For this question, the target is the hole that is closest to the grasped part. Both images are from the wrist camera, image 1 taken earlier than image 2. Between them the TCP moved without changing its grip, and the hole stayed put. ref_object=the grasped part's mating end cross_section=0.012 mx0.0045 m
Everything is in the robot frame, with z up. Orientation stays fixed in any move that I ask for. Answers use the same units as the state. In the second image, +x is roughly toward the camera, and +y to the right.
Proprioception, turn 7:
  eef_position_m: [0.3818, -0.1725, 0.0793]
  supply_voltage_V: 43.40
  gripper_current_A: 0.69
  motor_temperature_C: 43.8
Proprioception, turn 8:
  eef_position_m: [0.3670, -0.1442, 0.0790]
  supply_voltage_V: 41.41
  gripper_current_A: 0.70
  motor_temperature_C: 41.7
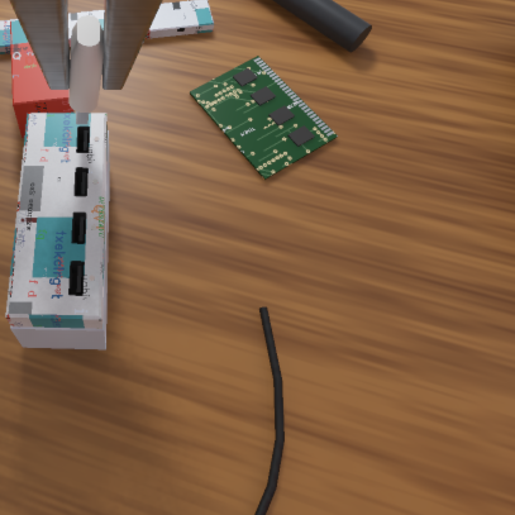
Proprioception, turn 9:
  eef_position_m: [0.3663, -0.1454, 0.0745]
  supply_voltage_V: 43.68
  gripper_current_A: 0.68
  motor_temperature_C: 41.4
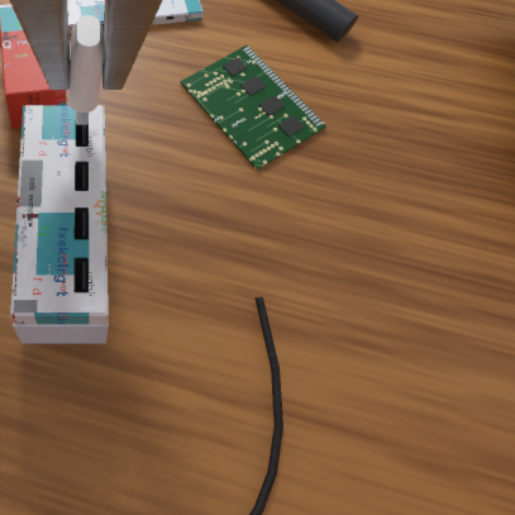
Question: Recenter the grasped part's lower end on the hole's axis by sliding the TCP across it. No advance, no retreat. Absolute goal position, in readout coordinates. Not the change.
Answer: [0.3707, -0.1455, 0.0745]

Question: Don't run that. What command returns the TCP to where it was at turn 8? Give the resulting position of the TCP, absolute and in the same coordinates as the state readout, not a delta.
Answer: [0.3670, -0.1442, 0.0790]
